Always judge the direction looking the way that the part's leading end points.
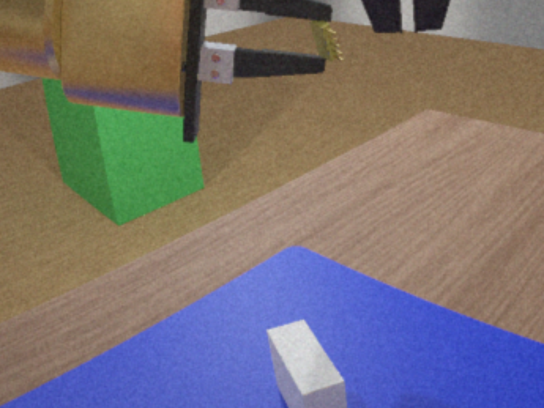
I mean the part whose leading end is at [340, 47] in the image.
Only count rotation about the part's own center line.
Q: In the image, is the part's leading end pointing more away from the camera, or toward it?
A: toward
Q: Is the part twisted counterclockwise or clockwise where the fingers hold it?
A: clockwise
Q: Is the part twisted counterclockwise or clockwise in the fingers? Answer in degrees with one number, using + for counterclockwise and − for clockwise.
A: -24.2
